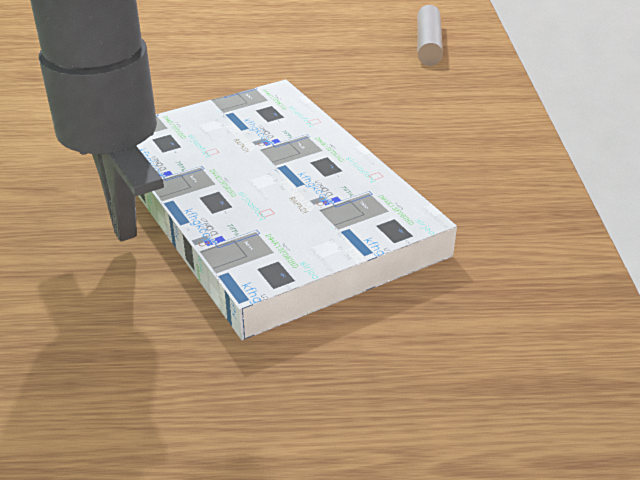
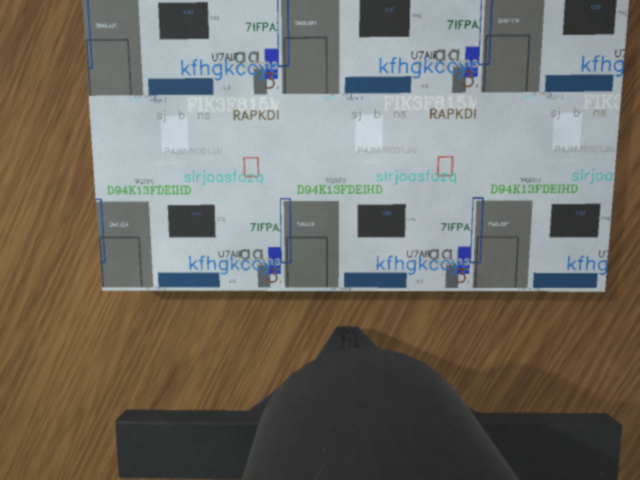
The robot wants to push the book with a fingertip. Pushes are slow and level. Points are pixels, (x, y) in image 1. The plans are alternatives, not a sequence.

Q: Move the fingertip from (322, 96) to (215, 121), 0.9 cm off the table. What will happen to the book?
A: It slides, and turns counterclockwise by about 25° (seen from above).

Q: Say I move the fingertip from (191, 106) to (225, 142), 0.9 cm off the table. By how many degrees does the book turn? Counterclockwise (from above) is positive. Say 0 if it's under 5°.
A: 0

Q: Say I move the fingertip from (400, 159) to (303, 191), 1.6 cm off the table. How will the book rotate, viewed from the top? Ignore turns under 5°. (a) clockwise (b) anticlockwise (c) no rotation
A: a

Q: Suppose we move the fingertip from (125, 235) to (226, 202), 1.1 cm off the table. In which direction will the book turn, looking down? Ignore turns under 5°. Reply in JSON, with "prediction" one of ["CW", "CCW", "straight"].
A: {"prediction": "straight"}

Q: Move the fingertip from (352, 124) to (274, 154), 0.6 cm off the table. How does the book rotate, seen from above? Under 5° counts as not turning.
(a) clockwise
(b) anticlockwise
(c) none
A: b

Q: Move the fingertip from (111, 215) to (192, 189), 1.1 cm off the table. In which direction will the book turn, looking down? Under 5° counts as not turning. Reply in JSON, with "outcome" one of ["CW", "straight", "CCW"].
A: {"outcome": "CW"}
